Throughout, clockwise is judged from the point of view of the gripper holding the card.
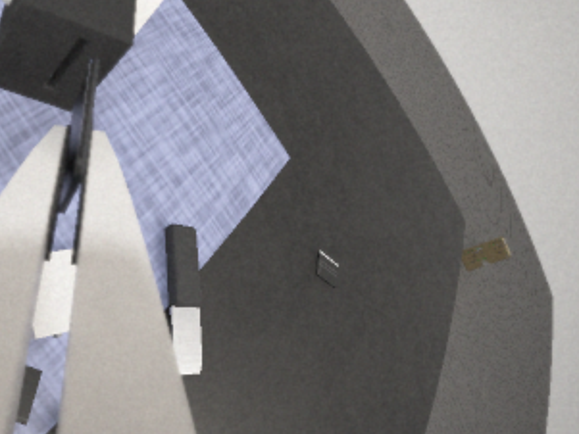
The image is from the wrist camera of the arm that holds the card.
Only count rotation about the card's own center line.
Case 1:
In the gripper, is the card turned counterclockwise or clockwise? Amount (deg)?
clockwise, 8°

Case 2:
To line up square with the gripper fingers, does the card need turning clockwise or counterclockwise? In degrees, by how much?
counterclockwise, 8°
